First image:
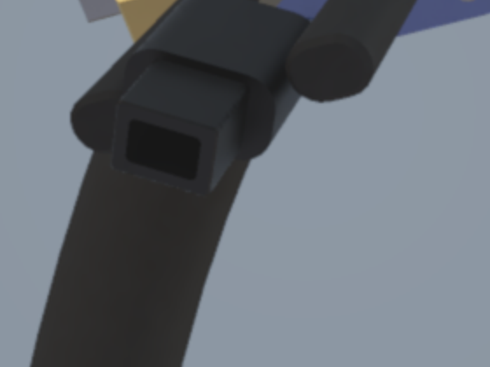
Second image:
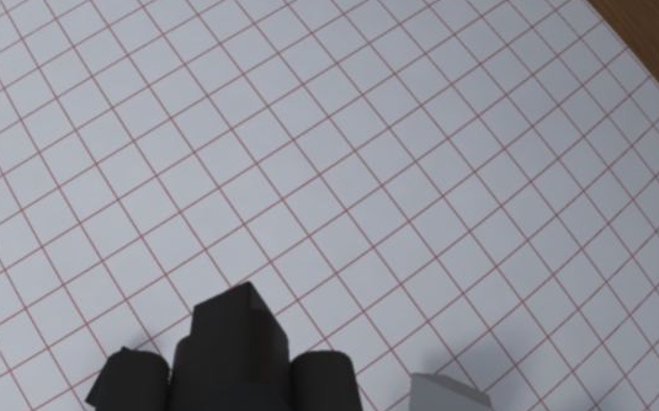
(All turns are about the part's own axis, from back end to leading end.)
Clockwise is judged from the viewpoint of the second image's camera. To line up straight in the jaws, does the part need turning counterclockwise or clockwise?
clockwise
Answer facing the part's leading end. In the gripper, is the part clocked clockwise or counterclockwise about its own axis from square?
clockwise
